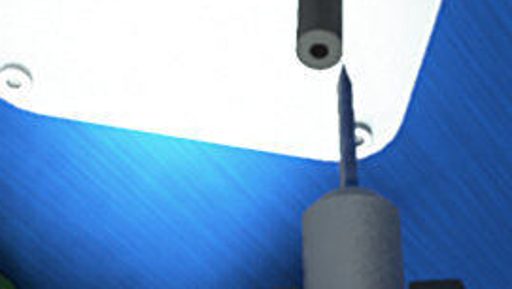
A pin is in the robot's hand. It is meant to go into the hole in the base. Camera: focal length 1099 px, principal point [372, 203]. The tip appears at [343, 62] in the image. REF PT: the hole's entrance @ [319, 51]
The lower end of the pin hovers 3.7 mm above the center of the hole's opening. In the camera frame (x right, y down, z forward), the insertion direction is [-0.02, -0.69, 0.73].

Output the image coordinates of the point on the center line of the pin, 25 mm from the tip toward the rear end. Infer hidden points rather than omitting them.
[353, 267]

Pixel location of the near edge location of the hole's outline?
[319, 42]

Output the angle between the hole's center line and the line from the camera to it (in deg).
35 degrees

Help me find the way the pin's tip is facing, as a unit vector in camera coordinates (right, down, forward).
[-0.06, -0.89, 0.46]

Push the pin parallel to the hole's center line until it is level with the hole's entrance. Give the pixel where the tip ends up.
[343, 42]

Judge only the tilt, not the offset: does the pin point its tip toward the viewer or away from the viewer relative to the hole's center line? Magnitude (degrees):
Toward, 19 degrees

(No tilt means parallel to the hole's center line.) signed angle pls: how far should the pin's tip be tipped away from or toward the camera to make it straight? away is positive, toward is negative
+19°

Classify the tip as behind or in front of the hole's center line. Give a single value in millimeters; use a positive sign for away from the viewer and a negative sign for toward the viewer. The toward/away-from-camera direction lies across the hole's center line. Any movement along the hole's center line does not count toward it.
-1.2

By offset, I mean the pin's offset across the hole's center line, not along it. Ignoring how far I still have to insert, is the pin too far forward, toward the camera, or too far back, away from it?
It's too far forward.
